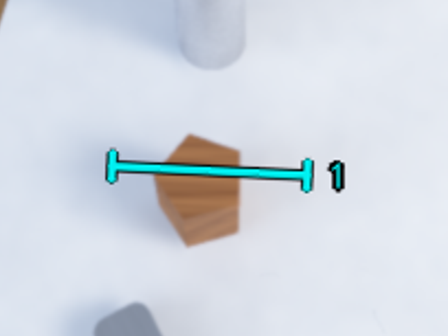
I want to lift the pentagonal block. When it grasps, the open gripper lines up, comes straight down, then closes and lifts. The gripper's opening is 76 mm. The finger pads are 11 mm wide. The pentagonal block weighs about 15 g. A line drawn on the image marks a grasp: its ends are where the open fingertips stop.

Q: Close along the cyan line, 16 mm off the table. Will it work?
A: Yes.
